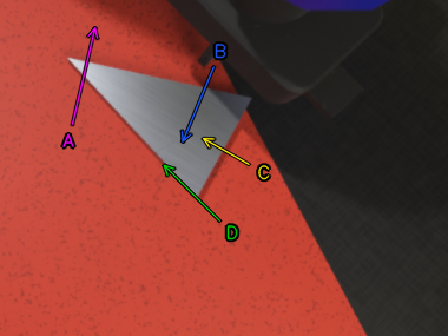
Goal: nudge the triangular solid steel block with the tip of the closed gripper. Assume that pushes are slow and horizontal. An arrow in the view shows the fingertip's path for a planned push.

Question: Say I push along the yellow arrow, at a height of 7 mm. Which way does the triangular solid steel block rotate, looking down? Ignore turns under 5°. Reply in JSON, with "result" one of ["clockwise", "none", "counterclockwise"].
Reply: {"result": "none"}
